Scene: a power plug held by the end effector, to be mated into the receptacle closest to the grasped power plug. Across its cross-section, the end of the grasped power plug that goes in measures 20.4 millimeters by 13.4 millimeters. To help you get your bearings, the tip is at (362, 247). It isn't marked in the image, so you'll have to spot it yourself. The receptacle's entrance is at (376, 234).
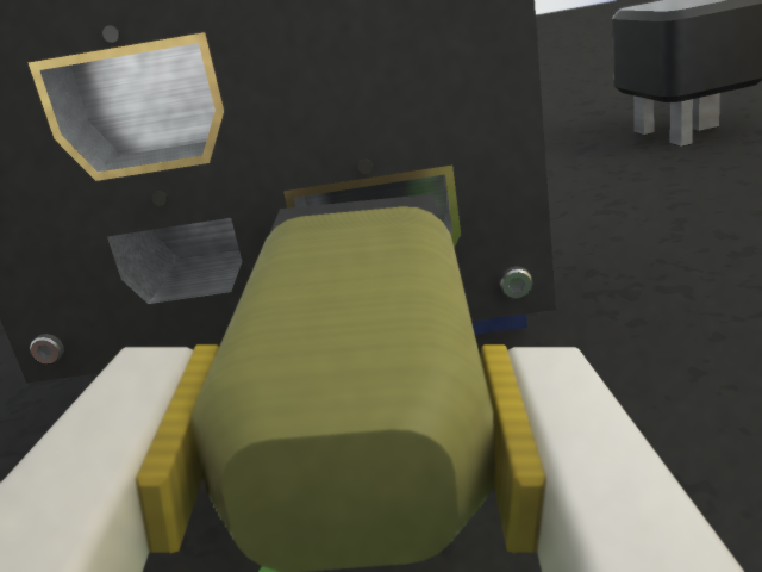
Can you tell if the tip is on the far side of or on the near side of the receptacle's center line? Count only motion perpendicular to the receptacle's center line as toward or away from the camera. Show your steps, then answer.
Tip at (362, 247), receptacle at (376, 234)
Gap along the axis ≈ 3.8 mm
Pushed straight in, it lands at (363, 238)
Its miss has a component of 5.2 px to the far side
Scale that way ≈ 6.71 px/mm
Offset = 5.2 / 6.71 = 0.8 mm
Answer: far side
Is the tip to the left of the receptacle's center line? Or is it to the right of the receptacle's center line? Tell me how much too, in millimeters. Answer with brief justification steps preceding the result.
Tip at (362, 247), receptacle at (376, 234)
Gap along the axis ≈ 3.8 mm
Pushed straight in, it lands at (363, 238)
Its miss has a component of 13.5 px left
Scale that way ≈ 7.12 px/mm
Offset = 13.5 / 7.12 = 1.9 mm
Answer: 1.9 mm left
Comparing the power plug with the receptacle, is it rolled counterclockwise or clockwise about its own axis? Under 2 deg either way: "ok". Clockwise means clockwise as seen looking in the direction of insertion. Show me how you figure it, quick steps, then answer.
Across its tip, its midline runs from (288, 254) to (437, 240)
Matched to the receptacle, that would run from (288, 258) to (436, 237)
So it's rolled about 3° clockwise
Answer: clockwise
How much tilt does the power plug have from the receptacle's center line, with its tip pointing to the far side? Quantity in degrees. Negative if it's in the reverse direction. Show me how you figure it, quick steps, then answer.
Tip at (362, 247)
50 mm back along its center line: (342, 495)
If it were straight, that would be at (341, 494)
The difference has a component of 0.5 px to the far side
At about 10.93 px/mm, that's 0.5 / 10.93 = 0.0 mm
Its tail end leans asin(0.0 / 50) = 0° that way
Answer: 0
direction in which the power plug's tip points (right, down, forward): [0.01, -0.41, 0.91]
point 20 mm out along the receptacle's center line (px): (374, 293)
